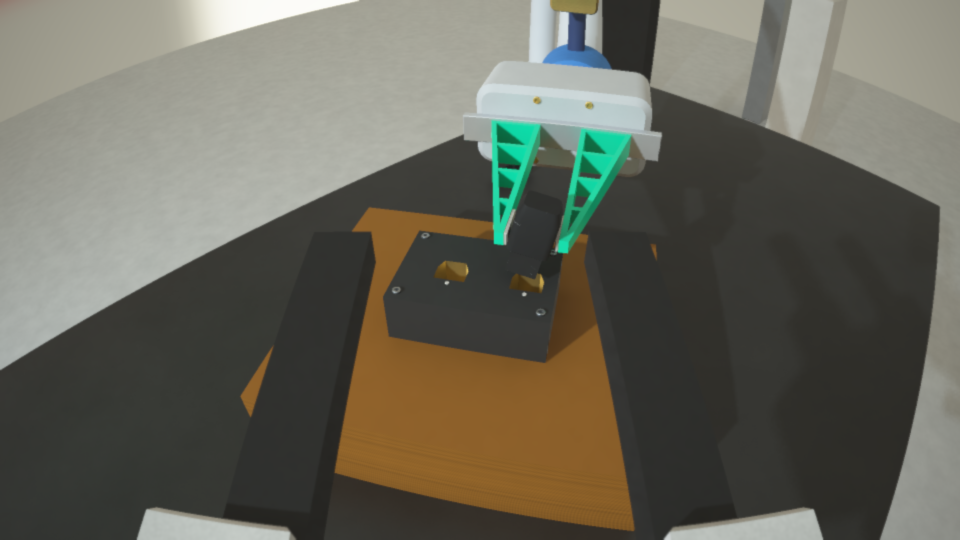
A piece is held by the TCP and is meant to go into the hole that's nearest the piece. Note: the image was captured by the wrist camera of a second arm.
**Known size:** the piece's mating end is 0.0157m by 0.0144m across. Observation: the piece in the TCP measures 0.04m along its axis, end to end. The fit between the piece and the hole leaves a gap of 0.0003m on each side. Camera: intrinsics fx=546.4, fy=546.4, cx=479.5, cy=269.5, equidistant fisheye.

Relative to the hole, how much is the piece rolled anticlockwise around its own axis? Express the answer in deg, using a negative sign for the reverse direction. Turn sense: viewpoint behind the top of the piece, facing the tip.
-1
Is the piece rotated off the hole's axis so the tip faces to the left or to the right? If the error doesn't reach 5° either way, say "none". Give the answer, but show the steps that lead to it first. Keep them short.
Tip at (522, 266)
30 mm back along its center line: (537, 219)
If it were straight, that would be at (525, 216)
The difference has a component of 12.5 px to the right
At about 2.11 px/mm, that's 12.5 / 2.11 = 5.9 mm
Its top leans asin(5.9 / 30) = 11° that way, so its tip points to the left
Final answer: left
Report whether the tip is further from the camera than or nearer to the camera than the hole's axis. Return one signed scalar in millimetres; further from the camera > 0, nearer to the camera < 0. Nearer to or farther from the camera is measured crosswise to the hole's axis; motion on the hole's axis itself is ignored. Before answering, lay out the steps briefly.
Tip at (522, 266), hole at (527, 281)
Gap along the axis ≈ 6.6 mm
Pushed straight in, it lands at (521, 276)
Its miss has a component of 4.6 px further from the camera
Scale that way ≈ 1.23 px/mm
Offset = 4.6 / 1.23 = 3.7 mm
Final answer: 3.7
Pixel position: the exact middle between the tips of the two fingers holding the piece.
(530, 242)
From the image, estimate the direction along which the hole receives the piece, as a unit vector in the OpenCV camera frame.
[0.00, 0.78, 0.62]
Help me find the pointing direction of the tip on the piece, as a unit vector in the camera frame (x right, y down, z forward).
[-0.20, 0.74, 0.65]
